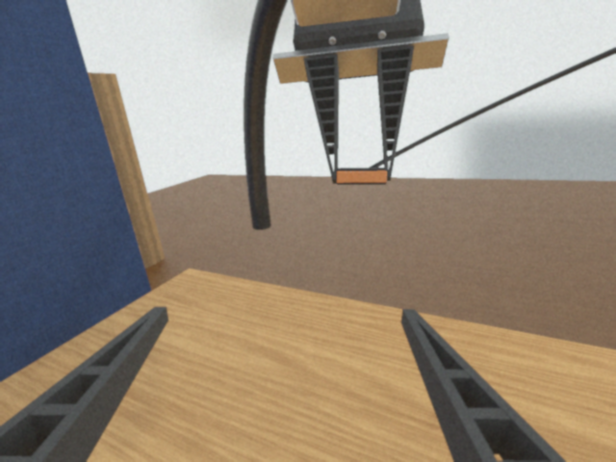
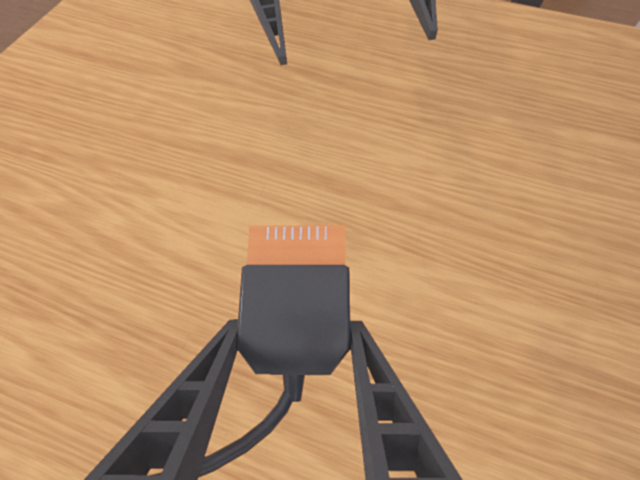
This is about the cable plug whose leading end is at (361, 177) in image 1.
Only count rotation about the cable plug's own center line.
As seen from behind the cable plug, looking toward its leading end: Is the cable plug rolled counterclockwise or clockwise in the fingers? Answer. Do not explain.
counterclockwise
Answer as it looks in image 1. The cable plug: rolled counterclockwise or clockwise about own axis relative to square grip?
clockwise
